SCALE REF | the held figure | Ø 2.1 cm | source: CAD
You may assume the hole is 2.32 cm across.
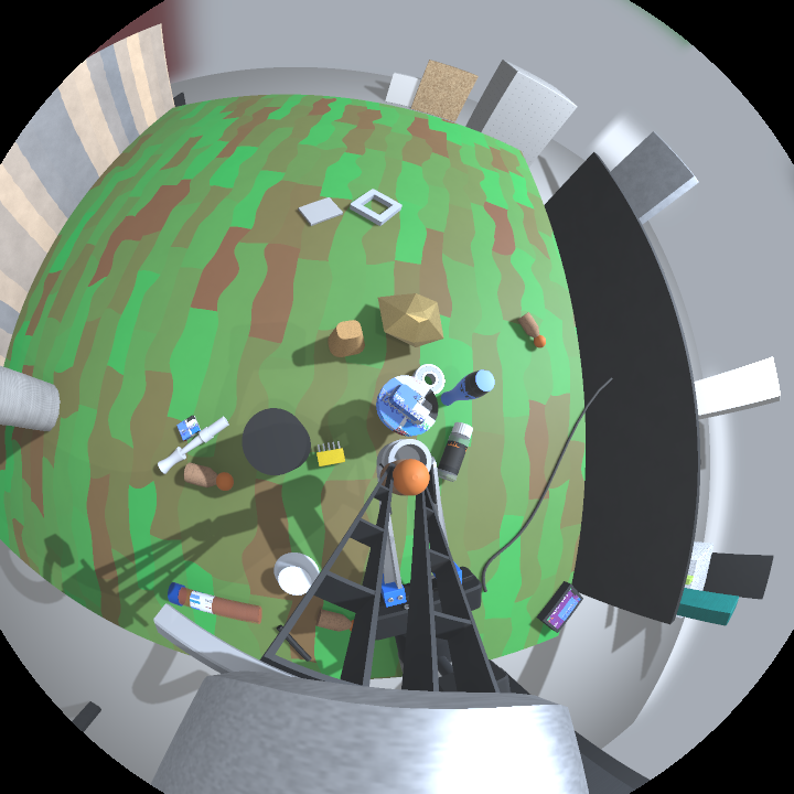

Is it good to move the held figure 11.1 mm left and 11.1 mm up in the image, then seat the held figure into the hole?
No. That move goes the wrong way. Tilt the held figure's back end 3° right, pivoting on its leading end. Shift the held figure 11.1 mm right and 11.1 mm up in the image. Then push it straight in.
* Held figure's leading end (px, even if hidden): [395, 477]
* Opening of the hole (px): [410, 461]
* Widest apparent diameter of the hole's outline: 34 px
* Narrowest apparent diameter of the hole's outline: 33 px
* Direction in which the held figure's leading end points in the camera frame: [-0.18, 0.27, 0.95]
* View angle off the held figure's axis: 10°
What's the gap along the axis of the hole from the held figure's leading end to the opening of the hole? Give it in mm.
Can't tell exactly at this size: roughly 0 to 20 mm. A closer look would settle it.
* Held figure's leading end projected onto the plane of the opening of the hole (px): [394, 477]
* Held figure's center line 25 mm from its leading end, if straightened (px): [405, 478]
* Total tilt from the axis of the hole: 4°
